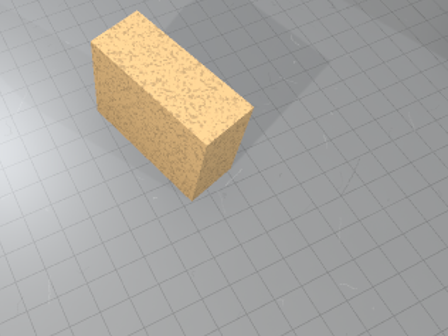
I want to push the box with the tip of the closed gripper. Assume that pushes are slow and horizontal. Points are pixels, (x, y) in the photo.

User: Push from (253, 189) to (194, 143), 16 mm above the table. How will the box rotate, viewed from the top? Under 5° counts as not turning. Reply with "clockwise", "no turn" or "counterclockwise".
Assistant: no turn
